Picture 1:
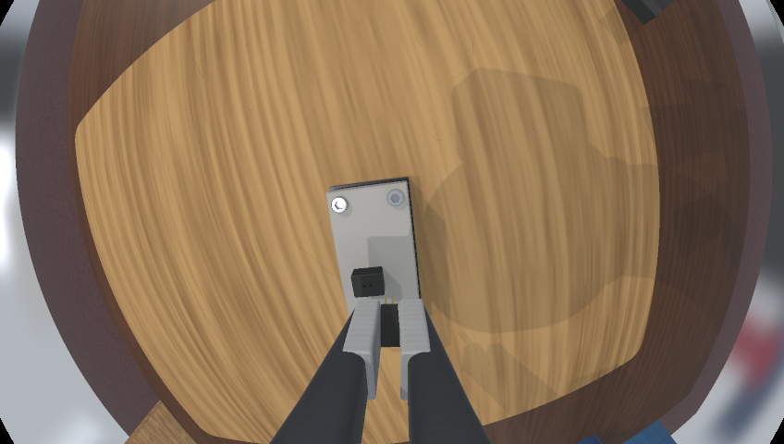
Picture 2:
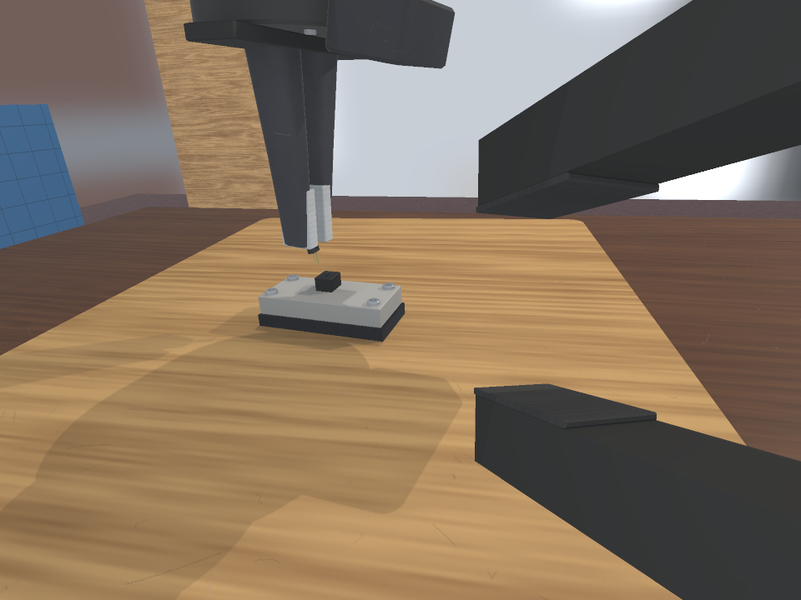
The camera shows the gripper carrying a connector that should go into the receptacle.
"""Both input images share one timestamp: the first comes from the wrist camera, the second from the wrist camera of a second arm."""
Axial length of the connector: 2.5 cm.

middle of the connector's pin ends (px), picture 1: (388, 295)
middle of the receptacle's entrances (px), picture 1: (367, 286)
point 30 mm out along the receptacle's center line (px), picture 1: (358, 327)
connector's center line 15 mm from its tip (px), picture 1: (389, 322)
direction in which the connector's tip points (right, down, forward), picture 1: [-0.03, -0.38, 0.92]
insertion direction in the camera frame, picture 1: [0.01, -0.22, 0.98]
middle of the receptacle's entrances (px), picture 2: (327, 274)
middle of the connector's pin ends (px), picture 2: (317, 264)
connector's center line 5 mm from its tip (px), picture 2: (315, 255)
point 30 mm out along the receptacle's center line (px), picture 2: (322, 222)
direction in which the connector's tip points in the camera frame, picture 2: [0.21, 0.91, 0.35]
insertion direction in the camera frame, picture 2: [0.04, 0.92, 0.39]
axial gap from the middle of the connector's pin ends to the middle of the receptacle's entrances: 0.94 cm
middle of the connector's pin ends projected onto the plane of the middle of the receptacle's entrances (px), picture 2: (319, 280)
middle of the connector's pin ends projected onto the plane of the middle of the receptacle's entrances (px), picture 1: (389, 284)
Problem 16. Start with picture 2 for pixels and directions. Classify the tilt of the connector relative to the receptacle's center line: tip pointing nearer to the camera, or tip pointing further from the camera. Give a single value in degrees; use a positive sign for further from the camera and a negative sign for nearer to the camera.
-4
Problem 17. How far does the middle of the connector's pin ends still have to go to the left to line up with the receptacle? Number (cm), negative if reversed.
-0.48
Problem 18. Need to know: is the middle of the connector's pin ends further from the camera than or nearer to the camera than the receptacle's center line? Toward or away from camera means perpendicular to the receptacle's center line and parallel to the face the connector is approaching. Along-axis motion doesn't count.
nearer
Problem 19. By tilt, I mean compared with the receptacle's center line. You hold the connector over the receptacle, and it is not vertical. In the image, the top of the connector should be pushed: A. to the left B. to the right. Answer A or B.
B
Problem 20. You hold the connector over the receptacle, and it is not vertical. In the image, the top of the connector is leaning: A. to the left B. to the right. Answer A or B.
A
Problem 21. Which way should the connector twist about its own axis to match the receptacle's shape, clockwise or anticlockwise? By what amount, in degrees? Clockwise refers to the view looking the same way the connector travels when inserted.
Hard to tell from this view: somewhere between 18 degrees clockwise and 13 degrees anticlockwise. A closer look or another angle would help.
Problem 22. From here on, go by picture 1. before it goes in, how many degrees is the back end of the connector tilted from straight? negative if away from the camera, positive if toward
-10°
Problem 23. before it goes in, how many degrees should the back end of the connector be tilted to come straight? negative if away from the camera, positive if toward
+10°
